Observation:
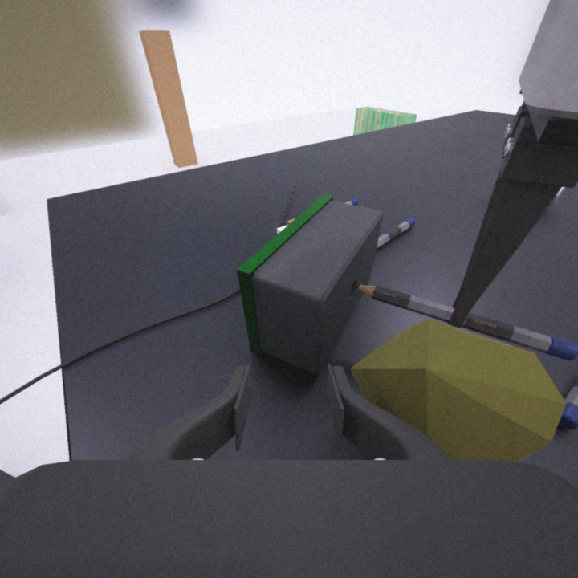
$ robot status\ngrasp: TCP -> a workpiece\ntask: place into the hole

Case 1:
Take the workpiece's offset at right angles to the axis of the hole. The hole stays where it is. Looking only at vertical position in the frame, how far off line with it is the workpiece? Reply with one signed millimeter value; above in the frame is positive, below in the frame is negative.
+3.2 mm
